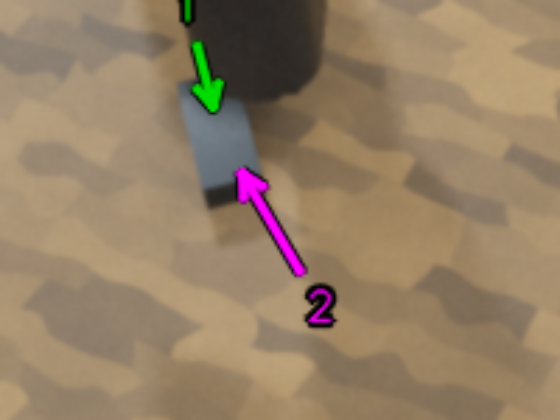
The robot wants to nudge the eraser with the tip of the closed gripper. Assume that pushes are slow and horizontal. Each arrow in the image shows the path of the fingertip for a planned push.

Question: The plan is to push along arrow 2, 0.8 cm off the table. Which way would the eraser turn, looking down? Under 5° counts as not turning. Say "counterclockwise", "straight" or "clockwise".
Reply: straight
